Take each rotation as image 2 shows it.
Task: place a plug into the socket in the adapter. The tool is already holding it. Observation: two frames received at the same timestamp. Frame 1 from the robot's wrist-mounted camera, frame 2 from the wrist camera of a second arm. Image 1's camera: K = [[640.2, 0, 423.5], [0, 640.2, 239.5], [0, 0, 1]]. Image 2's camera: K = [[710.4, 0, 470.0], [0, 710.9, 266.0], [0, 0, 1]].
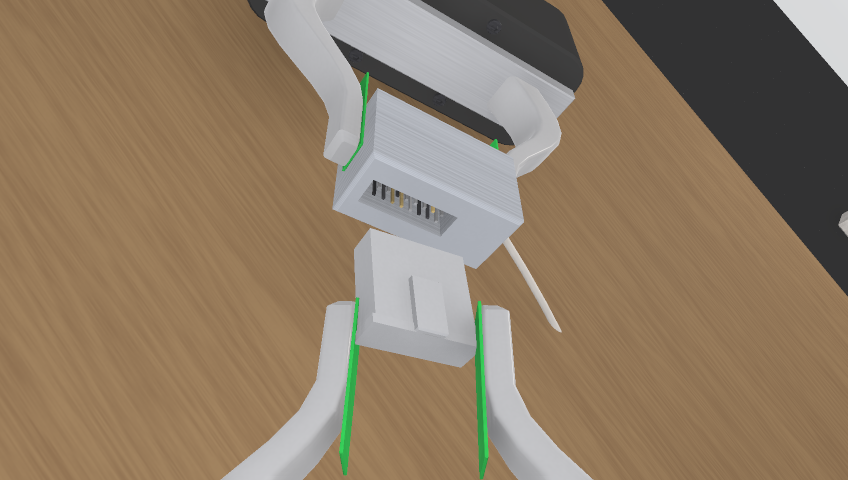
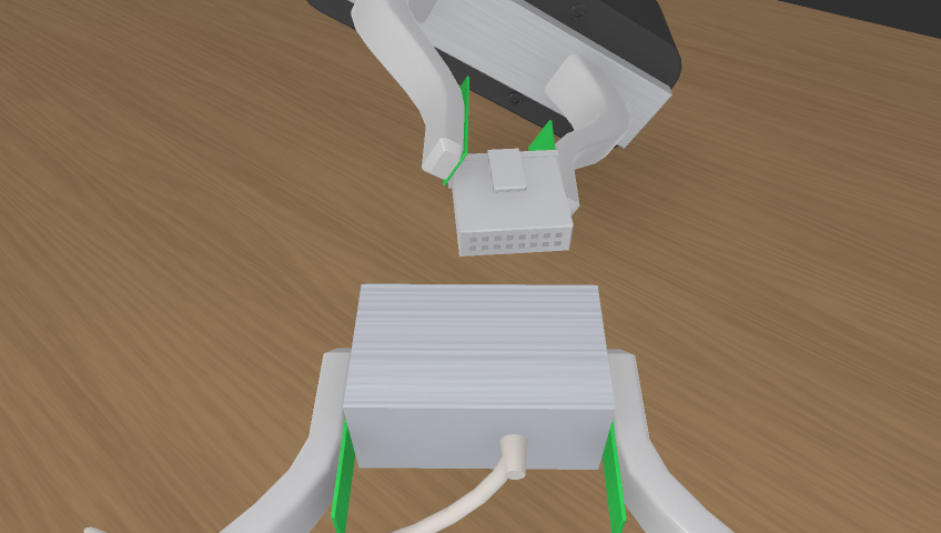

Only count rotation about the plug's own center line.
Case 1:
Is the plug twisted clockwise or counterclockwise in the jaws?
Counterclockwise
